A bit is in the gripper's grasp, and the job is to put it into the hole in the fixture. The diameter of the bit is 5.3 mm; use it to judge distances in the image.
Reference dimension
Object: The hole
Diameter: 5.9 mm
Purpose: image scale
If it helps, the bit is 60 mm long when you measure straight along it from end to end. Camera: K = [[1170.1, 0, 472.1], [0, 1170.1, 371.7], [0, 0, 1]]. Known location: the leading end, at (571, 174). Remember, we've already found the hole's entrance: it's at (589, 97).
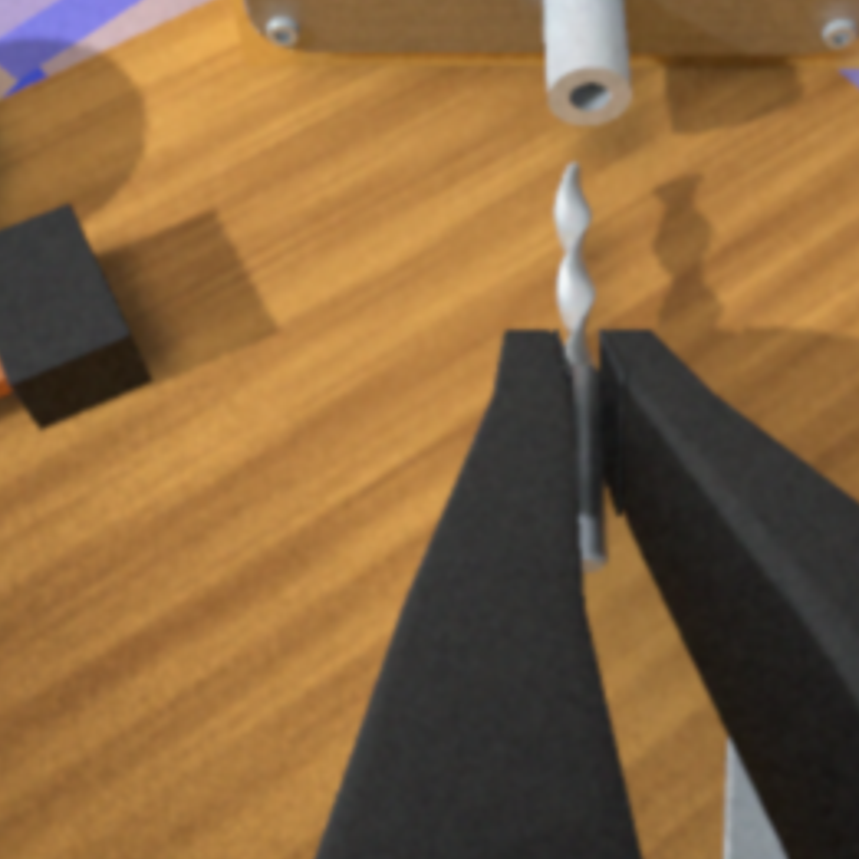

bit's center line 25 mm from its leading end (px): (577, 319)
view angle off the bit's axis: 51 degrees
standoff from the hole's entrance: 10.0 mm
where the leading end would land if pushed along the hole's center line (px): (569, 122)
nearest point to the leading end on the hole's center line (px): (593, 149)
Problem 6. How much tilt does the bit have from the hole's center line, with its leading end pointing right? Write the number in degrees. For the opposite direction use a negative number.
+1
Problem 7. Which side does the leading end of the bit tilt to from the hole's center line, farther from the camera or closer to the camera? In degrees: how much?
0 degrees
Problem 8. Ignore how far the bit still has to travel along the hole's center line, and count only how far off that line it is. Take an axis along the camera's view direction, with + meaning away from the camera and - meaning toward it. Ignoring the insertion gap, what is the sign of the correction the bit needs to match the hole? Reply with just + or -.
-
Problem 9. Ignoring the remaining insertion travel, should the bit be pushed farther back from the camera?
No.
